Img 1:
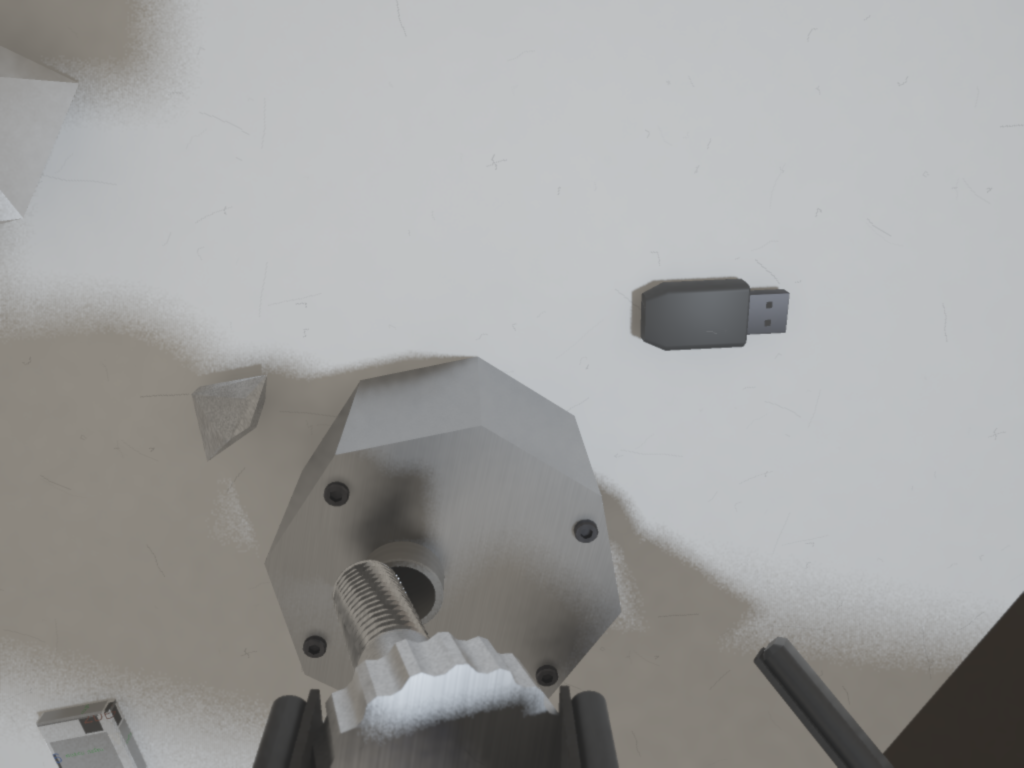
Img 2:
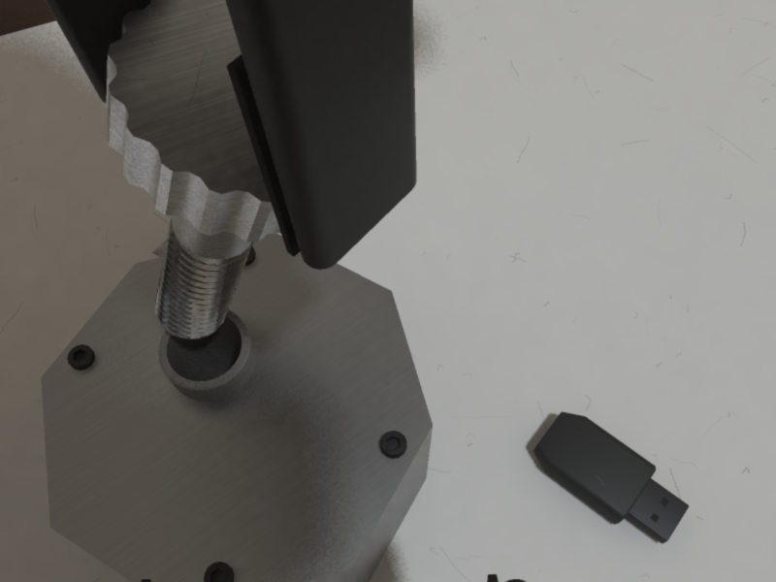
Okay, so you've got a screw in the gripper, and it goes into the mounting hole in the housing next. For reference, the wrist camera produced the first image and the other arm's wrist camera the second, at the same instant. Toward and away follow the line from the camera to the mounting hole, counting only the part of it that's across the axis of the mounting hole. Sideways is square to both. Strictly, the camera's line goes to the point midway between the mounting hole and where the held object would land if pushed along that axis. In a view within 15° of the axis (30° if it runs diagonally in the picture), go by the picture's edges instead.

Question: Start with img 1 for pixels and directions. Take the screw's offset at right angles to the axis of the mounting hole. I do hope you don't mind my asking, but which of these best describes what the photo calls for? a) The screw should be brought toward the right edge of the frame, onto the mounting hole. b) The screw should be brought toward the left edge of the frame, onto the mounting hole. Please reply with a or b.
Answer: a
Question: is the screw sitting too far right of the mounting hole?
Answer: no
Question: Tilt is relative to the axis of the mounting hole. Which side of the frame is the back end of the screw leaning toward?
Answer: Right
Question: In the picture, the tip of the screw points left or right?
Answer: left
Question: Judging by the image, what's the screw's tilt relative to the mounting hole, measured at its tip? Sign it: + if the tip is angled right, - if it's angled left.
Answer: -13°
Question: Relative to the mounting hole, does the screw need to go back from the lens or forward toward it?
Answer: Back from the lens, 2.3 mm.
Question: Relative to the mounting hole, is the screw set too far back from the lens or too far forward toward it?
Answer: Too far forward toward the lens, 2.3 mm.
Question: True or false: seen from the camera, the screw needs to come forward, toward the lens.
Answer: False
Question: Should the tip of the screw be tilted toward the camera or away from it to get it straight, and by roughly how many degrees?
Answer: Toward the camera, 16°
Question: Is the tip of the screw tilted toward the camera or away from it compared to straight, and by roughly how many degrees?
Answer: Away from the camera, 16°
